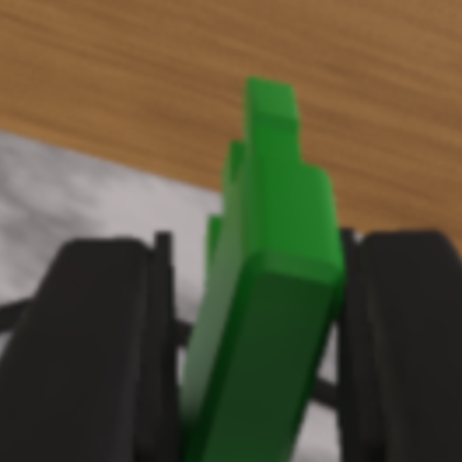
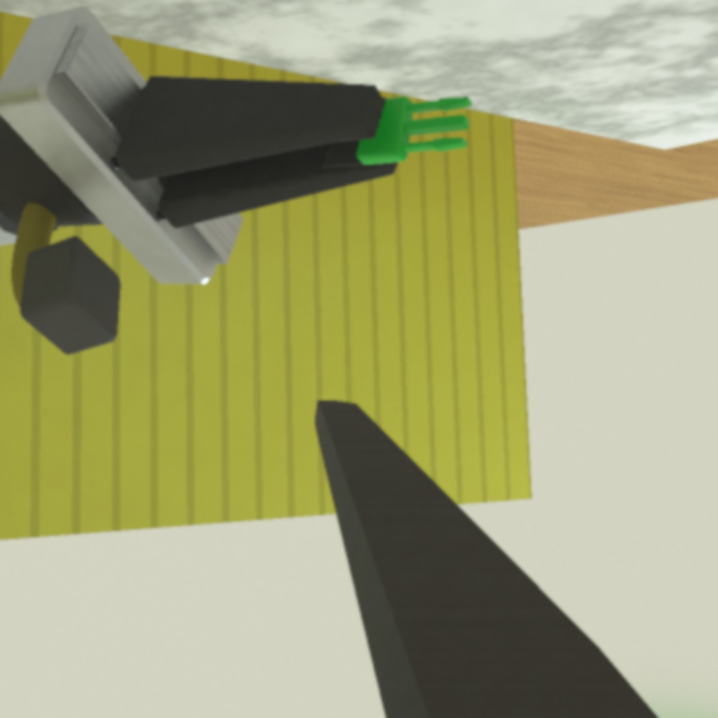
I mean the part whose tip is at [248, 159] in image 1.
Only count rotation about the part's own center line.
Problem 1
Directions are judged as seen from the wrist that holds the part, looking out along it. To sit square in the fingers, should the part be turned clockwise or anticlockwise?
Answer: anticlockwise
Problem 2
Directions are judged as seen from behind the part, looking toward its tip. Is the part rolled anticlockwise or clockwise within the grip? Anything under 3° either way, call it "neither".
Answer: clockwise
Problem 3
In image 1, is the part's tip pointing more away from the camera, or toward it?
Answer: away
